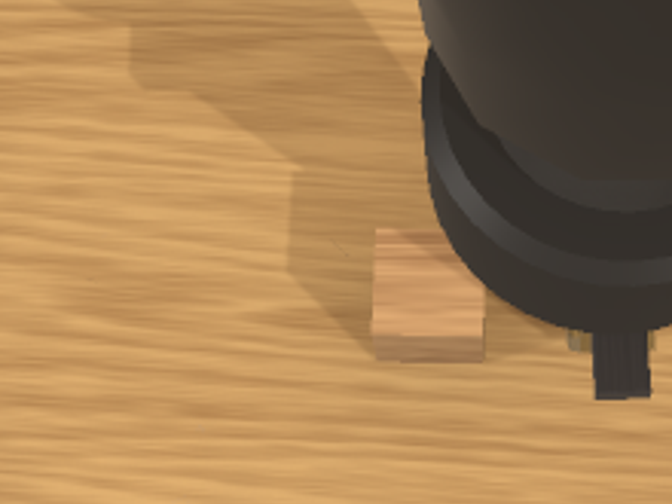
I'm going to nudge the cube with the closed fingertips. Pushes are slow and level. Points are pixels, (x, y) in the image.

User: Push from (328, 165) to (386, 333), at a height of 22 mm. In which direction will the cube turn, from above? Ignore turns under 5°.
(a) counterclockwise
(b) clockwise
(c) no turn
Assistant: a
